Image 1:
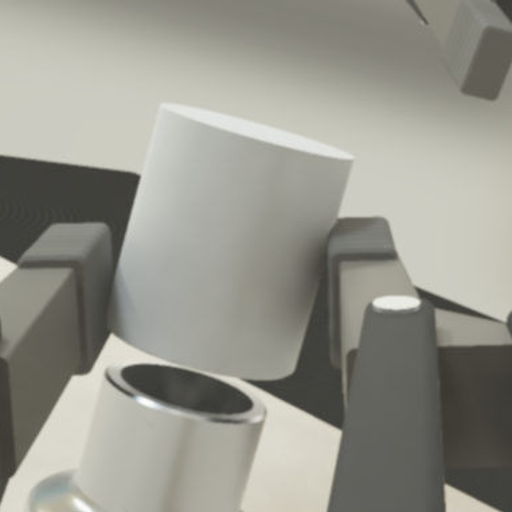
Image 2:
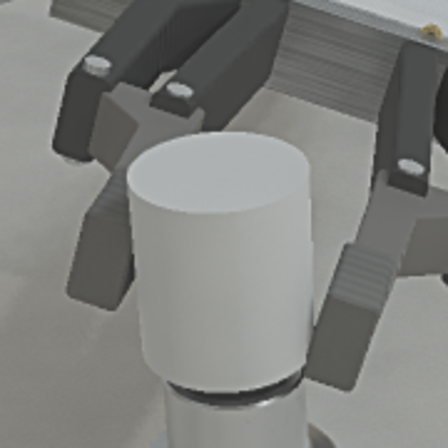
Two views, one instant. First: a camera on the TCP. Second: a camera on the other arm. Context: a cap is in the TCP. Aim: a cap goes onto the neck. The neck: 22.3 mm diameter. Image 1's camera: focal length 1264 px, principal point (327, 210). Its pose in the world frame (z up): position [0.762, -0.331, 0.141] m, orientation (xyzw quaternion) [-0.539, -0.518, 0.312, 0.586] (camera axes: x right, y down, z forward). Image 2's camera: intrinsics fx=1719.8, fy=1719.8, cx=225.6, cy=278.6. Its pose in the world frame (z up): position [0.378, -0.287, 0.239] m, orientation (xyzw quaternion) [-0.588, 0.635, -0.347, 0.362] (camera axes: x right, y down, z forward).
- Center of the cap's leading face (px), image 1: (199, 344)
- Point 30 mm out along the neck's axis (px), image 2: (223, 196)
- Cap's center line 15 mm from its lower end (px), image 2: (223, 259)
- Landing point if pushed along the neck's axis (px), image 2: (230, 375)
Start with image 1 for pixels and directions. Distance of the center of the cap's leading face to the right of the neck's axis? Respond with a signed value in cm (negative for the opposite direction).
0.01
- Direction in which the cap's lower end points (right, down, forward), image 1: [-0.27, 0.96, 0.12]
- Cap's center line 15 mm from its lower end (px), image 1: (228, 238)
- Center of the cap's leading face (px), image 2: (228, 345)
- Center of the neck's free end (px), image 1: (187, 388)
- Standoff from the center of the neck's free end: 0.55 cm
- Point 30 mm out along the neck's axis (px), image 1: (246, 171)
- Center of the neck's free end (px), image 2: (233, 367)
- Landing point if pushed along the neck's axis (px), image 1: (189, 383)
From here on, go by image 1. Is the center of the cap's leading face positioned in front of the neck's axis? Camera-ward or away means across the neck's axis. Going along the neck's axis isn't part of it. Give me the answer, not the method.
No
